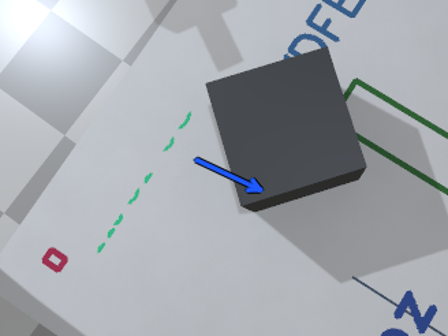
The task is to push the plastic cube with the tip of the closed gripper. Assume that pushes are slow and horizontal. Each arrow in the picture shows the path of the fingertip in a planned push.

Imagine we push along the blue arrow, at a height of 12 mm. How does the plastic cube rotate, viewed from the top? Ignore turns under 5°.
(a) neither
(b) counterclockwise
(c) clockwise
b
